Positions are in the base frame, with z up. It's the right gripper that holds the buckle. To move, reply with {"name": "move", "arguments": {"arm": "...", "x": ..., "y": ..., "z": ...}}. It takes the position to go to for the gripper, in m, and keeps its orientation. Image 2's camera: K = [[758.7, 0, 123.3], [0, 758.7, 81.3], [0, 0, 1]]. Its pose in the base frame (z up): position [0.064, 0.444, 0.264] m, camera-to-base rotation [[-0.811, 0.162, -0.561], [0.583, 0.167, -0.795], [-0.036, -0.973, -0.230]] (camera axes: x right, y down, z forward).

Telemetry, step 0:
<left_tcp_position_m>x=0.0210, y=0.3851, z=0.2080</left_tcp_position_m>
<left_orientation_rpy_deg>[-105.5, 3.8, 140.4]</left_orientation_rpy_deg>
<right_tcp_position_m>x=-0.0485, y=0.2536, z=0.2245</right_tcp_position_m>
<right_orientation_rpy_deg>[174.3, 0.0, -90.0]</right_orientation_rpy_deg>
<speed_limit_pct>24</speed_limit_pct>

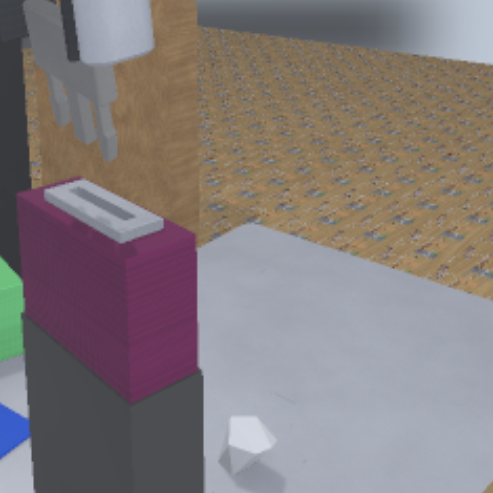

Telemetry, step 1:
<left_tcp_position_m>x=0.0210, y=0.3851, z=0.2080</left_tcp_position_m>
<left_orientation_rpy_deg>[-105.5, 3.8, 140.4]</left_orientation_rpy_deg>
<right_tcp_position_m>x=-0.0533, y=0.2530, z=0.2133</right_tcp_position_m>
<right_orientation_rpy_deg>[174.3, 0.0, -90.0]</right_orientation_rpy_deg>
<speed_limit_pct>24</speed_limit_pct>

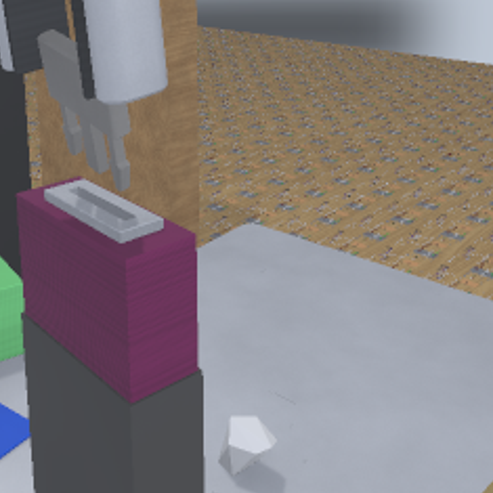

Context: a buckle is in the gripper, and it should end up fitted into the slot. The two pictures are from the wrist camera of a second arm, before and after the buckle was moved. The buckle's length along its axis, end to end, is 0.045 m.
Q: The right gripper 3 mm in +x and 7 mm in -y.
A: {"name": "move", "arguments": {"arm": "right", "x": -0.0503, "y": 0.2460, "z": 0.2133}}

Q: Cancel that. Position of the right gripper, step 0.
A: x=-0.0485, y=0.2536, z=0.2245

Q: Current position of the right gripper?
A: x=-0.0533, y=0.2530, z=0.2133
